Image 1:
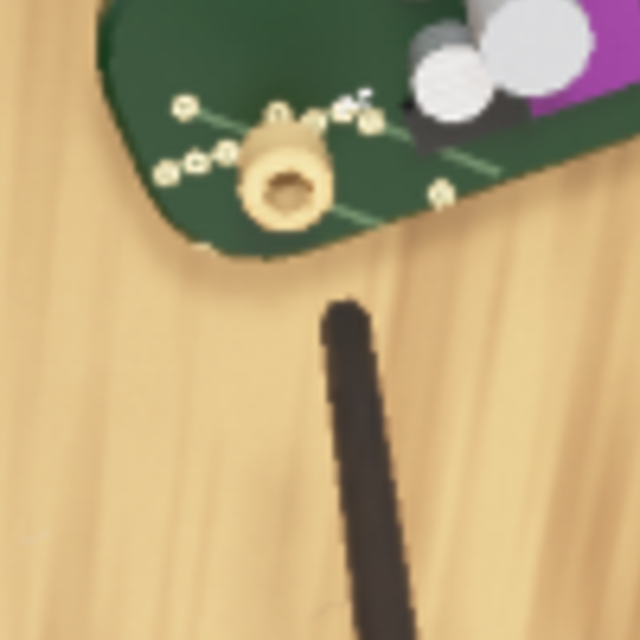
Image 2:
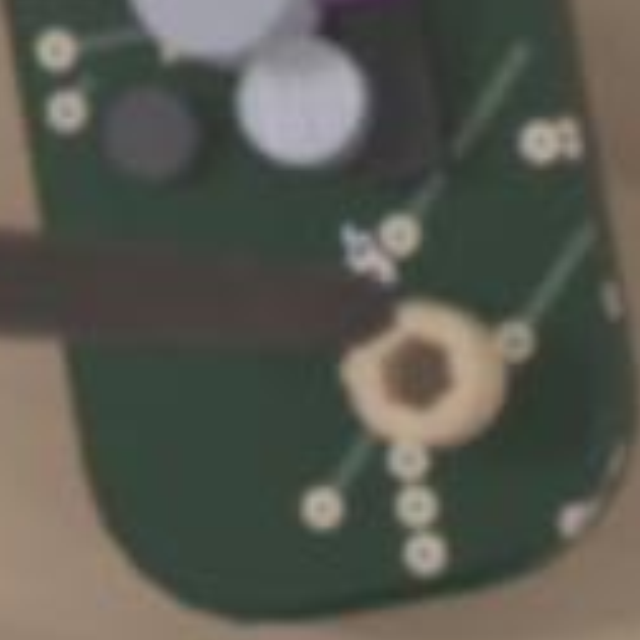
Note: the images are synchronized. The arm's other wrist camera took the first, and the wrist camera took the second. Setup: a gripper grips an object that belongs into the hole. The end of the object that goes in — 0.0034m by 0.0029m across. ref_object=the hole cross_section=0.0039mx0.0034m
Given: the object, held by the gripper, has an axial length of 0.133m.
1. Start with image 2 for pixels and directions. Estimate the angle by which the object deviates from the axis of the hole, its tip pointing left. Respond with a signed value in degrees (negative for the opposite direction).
0

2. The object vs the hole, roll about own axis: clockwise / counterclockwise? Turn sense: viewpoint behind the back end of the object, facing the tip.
Clockwise

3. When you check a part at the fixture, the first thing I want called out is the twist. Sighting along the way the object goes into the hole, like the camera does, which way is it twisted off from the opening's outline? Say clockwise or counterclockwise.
clockwise

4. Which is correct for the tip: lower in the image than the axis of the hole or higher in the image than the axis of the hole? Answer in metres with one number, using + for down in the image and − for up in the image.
-0.002

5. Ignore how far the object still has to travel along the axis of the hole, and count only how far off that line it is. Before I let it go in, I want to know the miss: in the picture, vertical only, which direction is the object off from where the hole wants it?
Up

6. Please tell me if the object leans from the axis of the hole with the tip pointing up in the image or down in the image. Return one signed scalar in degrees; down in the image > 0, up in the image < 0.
-1

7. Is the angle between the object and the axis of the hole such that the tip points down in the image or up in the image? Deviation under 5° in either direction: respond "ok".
ok

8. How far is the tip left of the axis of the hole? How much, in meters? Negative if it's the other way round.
-0.001
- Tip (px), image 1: (344, 317)
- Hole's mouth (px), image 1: (288, 192)
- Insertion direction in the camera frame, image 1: [-0.14, -0.41, 0.90]
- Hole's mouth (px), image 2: (416, 373)
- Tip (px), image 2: (367, 308)
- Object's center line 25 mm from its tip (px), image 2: (233, 299)
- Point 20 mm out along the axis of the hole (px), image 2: (324, 362)
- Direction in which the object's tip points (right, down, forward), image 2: [0.14, 0.04, 0.99]
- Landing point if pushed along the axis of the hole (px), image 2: (437, 321)
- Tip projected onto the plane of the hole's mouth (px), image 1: (323, 198)

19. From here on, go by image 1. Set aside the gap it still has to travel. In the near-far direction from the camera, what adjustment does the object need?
Move it nearer the camera.
